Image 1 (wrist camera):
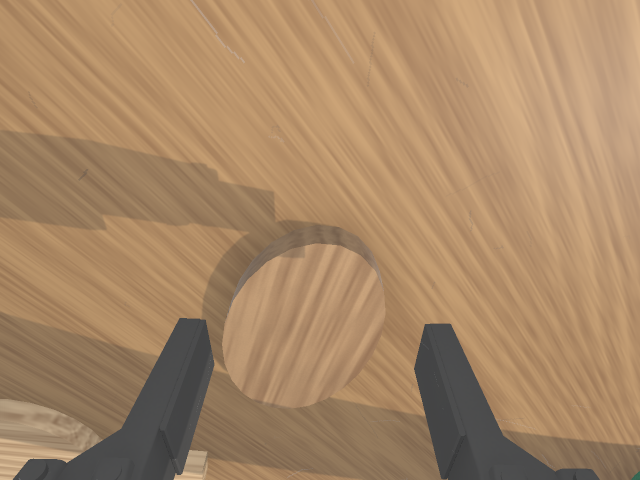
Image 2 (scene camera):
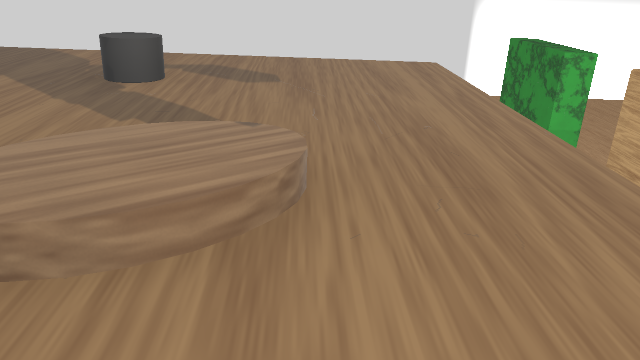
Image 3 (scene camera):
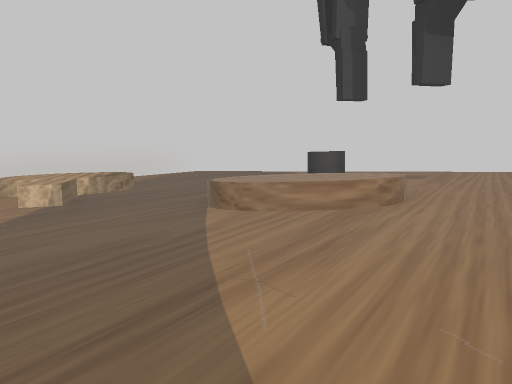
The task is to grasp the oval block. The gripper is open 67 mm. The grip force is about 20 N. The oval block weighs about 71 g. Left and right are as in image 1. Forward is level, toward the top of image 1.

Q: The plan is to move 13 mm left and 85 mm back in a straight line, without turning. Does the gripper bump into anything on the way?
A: No
